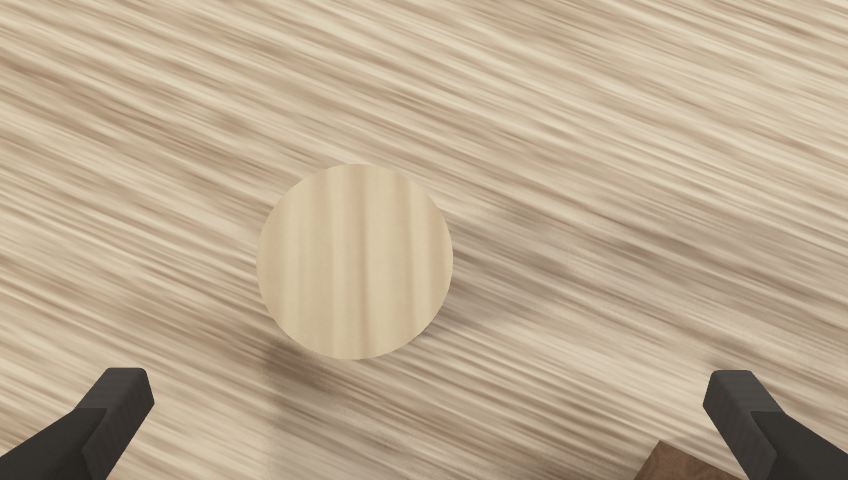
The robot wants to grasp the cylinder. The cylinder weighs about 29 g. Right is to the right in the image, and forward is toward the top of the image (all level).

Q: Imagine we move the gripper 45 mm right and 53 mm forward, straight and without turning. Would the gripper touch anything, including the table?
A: Yes
